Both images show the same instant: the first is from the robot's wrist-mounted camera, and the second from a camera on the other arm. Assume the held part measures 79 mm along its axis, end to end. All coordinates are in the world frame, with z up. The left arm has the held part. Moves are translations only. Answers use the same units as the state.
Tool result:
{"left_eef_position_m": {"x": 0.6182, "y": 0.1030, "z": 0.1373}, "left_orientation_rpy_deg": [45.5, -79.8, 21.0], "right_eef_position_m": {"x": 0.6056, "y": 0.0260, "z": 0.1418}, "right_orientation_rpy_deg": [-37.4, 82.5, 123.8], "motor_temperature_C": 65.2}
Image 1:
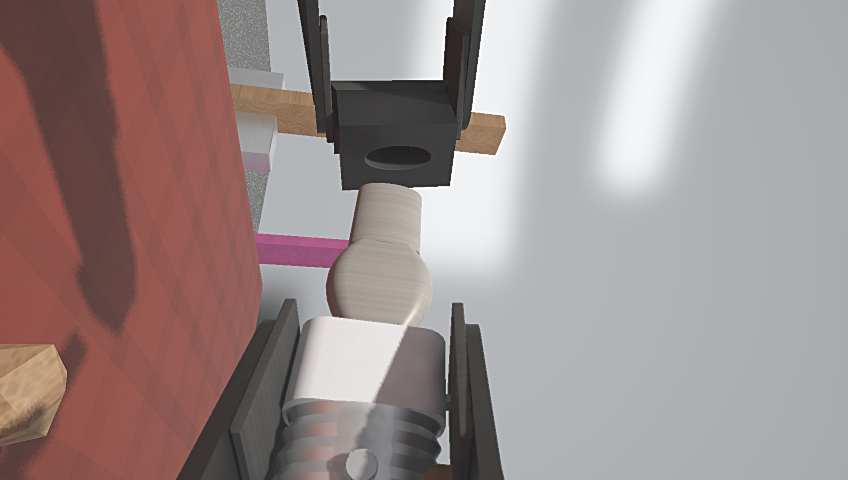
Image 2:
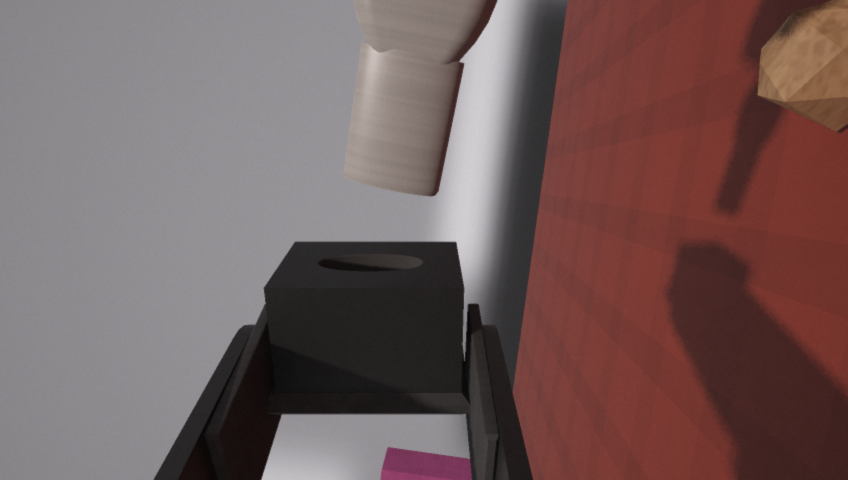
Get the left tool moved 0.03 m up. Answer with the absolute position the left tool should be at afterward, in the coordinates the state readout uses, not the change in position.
{"x": 0.6182, "y": 0.1030, "z": 0.1673}
